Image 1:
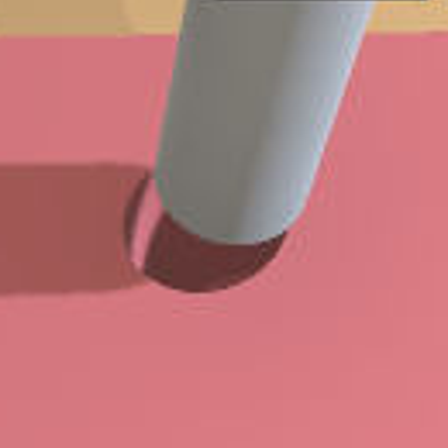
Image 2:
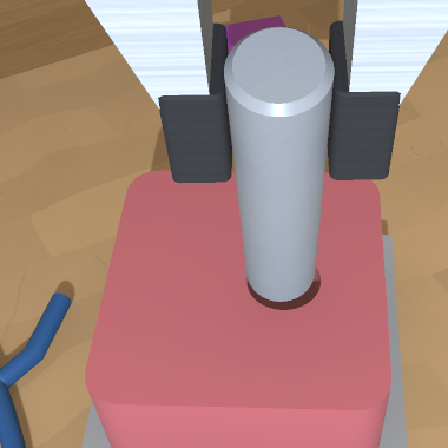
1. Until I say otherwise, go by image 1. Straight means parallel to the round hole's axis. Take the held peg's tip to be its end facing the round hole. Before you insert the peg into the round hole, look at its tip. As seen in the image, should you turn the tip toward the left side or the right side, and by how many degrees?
The right side, 15.9 degrees
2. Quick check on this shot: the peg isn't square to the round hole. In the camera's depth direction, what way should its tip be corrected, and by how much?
Toward the camera, 4.7°
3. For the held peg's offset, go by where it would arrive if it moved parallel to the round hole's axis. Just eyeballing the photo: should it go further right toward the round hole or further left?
It should go further left.
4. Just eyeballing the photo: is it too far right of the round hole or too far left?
It's too far right.
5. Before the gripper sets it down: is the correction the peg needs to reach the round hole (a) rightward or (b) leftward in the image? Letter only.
b
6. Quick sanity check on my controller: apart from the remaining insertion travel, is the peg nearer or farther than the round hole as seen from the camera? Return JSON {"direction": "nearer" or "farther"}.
{"direction": "nearer"}
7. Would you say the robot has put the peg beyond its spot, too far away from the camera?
No
